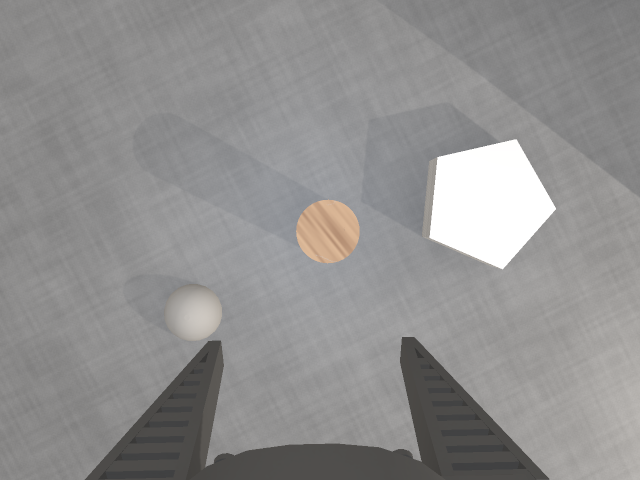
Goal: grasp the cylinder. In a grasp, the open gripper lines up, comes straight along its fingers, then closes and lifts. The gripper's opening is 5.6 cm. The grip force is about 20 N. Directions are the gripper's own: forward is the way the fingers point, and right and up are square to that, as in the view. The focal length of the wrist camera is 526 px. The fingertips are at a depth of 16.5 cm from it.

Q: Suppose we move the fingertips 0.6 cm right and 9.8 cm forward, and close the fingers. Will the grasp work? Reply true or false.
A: true

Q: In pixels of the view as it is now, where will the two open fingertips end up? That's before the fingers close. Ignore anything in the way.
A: [264, 219] and [380, 217]

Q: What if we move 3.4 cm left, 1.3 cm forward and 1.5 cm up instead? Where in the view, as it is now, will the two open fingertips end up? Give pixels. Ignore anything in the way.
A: [118, 292] and [292, 288]

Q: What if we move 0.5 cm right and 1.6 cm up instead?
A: [232, 311] and [419, 307]

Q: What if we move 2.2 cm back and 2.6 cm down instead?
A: [219, 470] and [407, 465]
